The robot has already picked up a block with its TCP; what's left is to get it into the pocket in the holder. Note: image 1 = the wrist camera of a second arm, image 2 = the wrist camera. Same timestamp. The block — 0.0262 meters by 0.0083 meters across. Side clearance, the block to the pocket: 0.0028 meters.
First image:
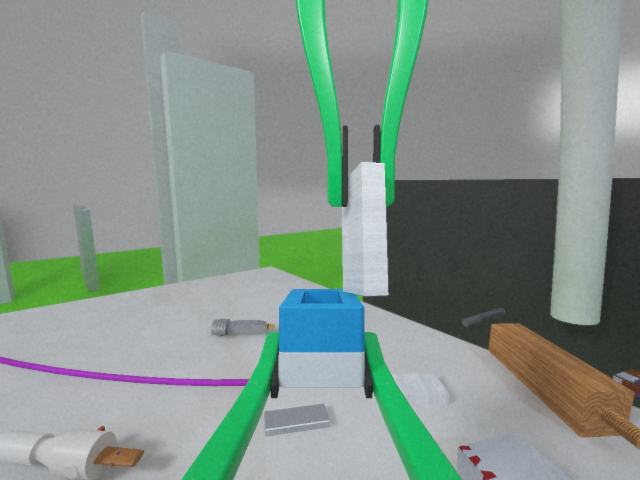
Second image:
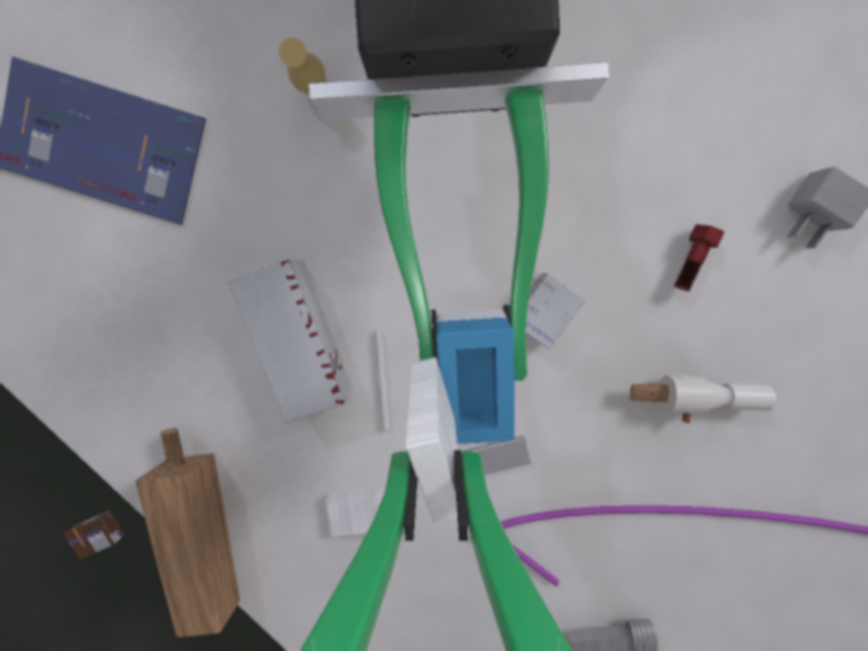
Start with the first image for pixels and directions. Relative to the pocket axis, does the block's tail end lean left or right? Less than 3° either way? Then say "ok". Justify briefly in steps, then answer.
Tip at (363, 293)
30 mm back along its center line: (361, 212)
If it were straight, that would be at (363, 211)
The difference has a component of 1.2 px left
At about 2.72 px/mm, that's 1.2 / 2.72 = 0.4 mm
Its tail end leans asin(0.4 / 30) = 1° that way, so its tip points right
Answer: ok
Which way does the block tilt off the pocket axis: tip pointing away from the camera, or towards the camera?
Towards
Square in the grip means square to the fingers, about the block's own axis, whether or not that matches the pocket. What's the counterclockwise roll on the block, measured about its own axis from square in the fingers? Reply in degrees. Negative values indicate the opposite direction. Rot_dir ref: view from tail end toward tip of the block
15
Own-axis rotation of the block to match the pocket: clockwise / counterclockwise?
Clockwise
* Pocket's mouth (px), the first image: (321, 296)
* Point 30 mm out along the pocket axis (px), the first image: (321, 214)
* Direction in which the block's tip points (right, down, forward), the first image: [0.01, 1.00, -0.09]
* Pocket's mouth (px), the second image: (477, 390)
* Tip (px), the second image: (434, 392)
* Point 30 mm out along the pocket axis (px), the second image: (486, 437)
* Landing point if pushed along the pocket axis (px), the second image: (434, 390)
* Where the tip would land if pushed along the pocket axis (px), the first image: (363, 296)
